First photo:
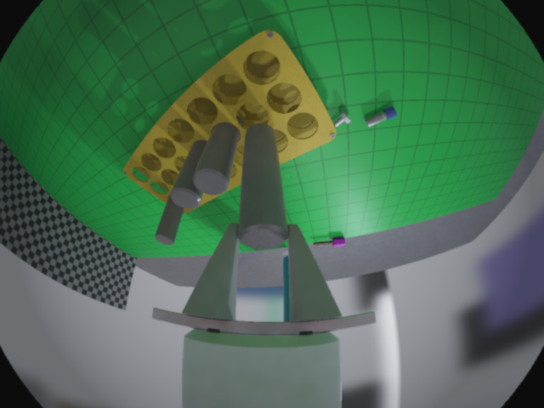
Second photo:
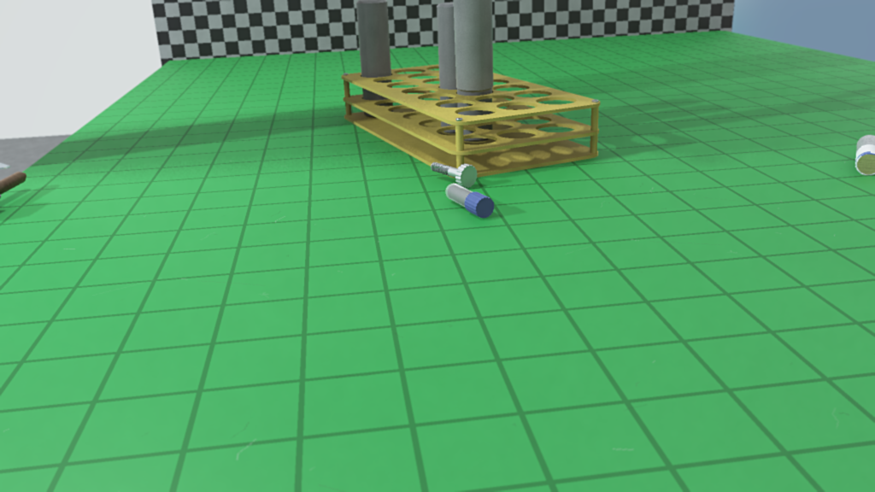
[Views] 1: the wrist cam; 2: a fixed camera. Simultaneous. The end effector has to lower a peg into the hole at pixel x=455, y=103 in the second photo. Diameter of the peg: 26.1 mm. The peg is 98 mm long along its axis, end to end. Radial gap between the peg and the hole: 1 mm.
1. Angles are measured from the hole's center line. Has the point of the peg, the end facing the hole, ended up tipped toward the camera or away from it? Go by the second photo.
Away from it
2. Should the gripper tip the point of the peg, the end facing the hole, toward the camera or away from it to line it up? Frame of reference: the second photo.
Toward the camera
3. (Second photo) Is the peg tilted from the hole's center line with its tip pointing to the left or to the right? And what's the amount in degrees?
0 degrees
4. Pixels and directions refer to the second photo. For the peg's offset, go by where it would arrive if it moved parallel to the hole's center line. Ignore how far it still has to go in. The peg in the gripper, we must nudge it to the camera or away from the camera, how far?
To the camera, 9.0 mm.
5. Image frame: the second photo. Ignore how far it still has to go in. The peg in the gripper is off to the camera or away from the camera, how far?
Away from the camera, 9.0 mm.
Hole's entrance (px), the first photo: [272, 141]
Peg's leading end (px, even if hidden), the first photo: [260, 135]
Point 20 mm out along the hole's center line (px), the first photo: [273, 154]
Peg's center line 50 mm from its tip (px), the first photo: [261, 175]
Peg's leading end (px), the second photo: [474, 88]
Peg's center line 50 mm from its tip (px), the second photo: [473, 15]
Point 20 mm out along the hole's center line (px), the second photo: [454, 74]
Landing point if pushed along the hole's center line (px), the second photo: [475, 100]
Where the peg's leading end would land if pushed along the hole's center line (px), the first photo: [260, 130]
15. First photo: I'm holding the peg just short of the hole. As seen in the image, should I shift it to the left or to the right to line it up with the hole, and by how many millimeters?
To the right, 11.3 mm
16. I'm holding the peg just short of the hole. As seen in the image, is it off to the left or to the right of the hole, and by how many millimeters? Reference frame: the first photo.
To the left, 11.3 mm
